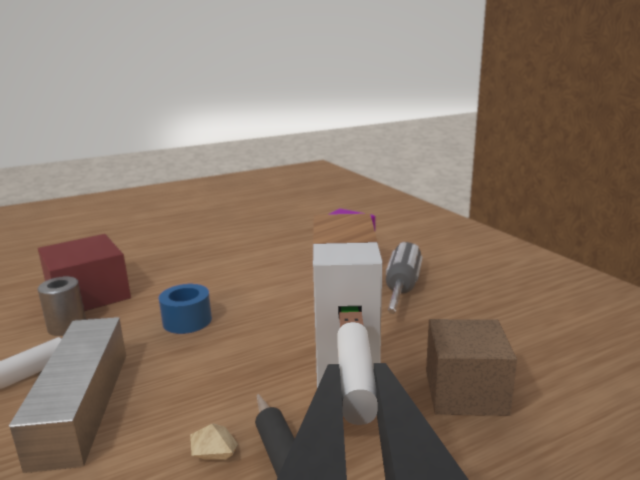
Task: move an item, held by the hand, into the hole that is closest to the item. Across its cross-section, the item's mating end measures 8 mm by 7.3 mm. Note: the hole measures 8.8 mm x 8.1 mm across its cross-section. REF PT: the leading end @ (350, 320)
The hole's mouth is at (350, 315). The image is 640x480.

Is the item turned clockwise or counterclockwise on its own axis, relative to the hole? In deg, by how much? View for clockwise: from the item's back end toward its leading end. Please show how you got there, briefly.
Across its leading end, its midline runs from (339, 320) to (361, 320)
Matched to the hole, that would run from (339, 320) to (361, 320)
So it's rolled about 0°
Answer: 0°
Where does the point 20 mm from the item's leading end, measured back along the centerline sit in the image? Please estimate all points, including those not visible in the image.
(353, 351)
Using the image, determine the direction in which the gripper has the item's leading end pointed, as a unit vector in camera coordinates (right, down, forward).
[0.00, -0.36, 0.93]
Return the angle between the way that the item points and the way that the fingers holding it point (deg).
0
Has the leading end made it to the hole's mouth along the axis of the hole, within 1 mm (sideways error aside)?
no
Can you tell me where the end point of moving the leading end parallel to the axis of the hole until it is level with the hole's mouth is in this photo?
(350, 315)
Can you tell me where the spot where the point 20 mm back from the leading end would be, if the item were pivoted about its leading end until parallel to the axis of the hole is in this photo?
(353, 351)
